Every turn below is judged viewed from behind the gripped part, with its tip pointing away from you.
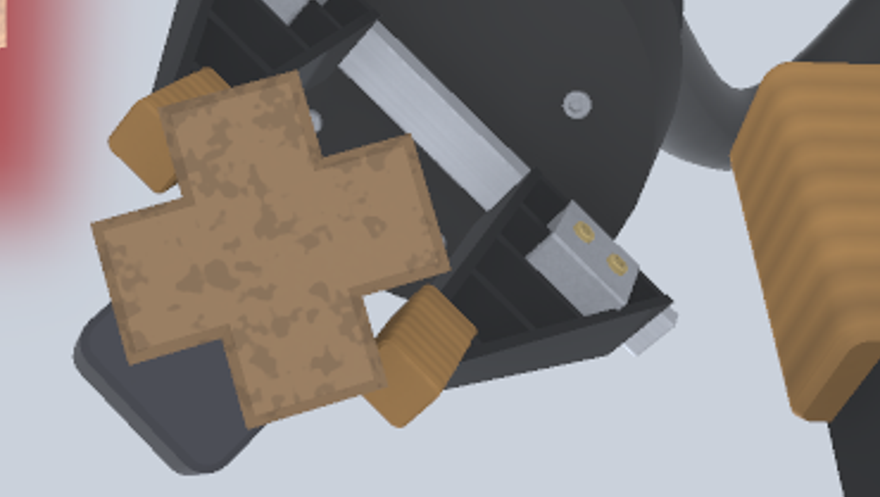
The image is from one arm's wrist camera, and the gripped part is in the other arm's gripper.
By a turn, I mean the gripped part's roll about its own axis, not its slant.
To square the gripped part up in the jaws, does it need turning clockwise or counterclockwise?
clockwise
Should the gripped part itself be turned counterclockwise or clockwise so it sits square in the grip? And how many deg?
clockwise, 30 deg
